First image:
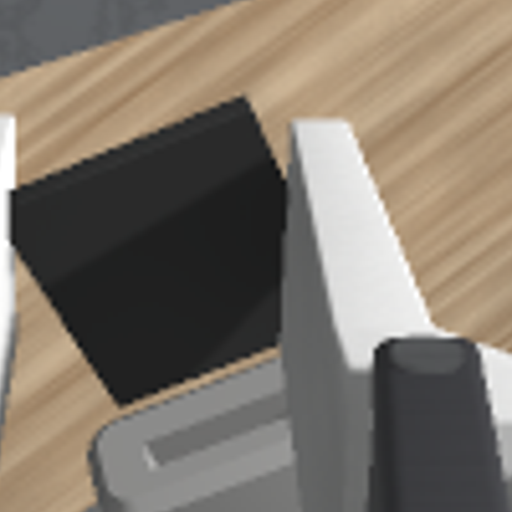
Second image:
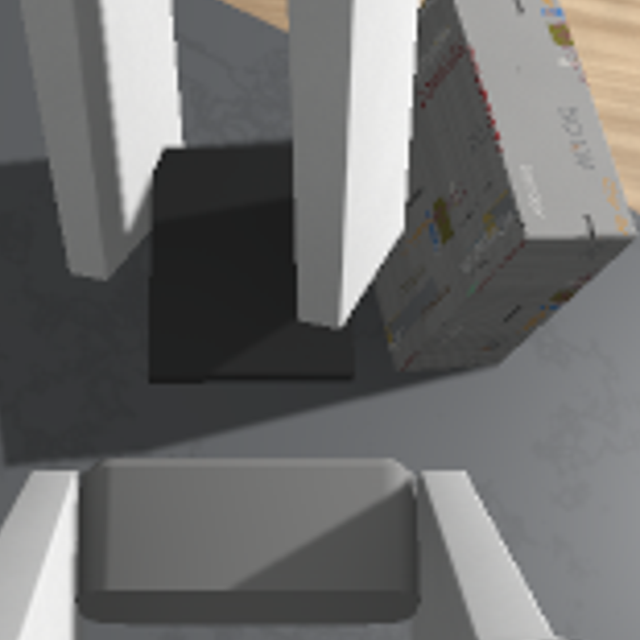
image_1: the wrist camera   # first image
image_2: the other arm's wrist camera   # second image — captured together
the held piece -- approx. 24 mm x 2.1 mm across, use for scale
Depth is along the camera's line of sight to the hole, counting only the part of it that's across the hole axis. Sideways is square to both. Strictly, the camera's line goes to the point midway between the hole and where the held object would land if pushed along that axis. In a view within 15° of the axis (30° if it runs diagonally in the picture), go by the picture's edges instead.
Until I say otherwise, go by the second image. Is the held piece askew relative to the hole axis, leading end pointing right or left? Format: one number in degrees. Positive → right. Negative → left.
0
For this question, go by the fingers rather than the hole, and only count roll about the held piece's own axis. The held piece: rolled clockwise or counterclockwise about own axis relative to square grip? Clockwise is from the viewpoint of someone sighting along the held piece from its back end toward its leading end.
Counterclockwise
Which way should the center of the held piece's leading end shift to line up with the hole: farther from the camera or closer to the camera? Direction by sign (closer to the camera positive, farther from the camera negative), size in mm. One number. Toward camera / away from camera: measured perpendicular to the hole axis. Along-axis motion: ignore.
-1
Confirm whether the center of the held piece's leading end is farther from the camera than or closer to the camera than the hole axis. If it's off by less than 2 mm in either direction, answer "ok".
ok
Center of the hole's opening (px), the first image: (260, 412)
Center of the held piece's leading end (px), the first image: (230, 357)
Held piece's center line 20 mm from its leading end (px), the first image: (163, 236)
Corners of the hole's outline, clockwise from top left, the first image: (142, 443), (370, 355), (380, 380), (149, 469)
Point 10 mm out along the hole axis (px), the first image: (232, 360)
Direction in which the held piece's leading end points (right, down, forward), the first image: [0.31, 0.62, 0.72]
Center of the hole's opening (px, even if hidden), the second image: (251, 471)
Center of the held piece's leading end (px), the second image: (251, 379)
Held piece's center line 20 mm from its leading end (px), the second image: (249, 231)
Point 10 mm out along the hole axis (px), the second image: (251, 391)
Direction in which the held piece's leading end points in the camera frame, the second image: [0.01, 0.95, -0.32]
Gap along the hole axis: 11 mm
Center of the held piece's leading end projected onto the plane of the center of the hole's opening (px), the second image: (251, 469)
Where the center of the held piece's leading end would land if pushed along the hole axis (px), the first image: (262, 416)
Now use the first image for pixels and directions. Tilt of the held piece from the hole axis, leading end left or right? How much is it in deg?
0°
